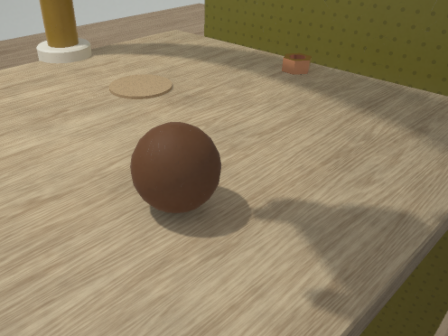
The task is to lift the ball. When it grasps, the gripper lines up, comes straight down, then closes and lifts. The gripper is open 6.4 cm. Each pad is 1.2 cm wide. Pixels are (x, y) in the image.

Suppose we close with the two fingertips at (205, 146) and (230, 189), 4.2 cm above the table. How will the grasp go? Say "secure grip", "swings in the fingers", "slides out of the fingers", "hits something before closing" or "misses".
hits something before closing
